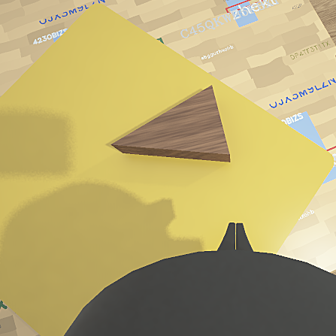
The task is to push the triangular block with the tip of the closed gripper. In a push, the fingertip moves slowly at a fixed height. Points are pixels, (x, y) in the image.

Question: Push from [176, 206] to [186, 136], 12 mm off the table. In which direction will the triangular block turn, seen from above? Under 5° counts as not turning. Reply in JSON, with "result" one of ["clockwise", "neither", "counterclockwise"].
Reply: {"result": "neither"}
